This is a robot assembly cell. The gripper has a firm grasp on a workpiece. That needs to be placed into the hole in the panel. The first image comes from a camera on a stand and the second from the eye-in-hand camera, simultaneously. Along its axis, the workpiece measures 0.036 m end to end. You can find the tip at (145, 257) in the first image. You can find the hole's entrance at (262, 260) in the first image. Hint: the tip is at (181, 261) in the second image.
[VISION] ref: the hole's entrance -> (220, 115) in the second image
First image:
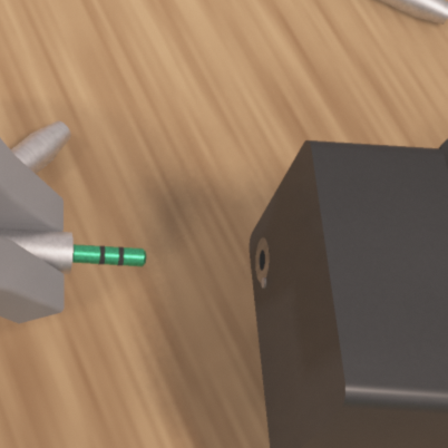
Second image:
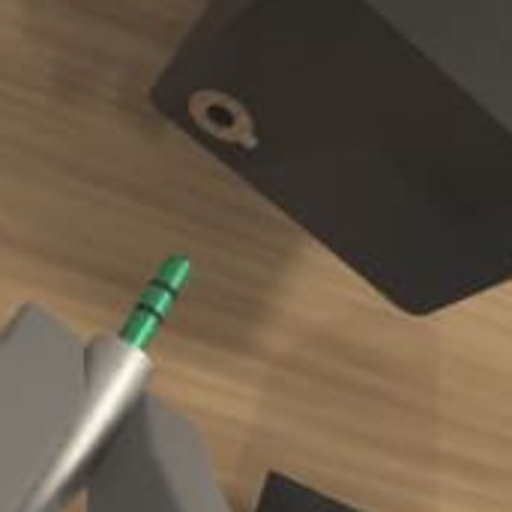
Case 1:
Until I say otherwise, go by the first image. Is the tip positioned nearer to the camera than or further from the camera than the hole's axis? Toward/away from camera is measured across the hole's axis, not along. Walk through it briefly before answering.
The first image: tip at (145, 257), hole at (262, 260)
The second image: tip at (181, 261), hole at (220, 115)
Let g be the gap along the axis, d the offset away from the first image's camera, and s the offset downward in the first image
s ≈ 1.0 mm
In the first image it looks 21.0 mm out along the axis: 0.96 g + 0.28 d = 21.0
In the second image it looks 4.9 mm across the axis (right is positive): -0.65 d + 0.76 s = 4.9
Solving: g = 23.7 mm, d = -6.4 mm
So: Nearer
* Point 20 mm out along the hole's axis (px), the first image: (158, 253)
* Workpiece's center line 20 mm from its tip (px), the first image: (38, 251)
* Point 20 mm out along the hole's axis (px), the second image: (149, 231)
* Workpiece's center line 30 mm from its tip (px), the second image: (49, 474)
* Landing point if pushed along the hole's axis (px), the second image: (265, 119)
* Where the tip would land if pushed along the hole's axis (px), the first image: (272, 265)
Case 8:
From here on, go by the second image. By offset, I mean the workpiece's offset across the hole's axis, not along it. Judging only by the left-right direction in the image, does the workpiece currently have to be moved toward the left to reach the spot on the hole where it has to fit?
Yes
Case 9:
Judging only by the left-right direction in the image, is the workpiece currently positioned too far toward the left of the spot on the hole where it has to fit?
No
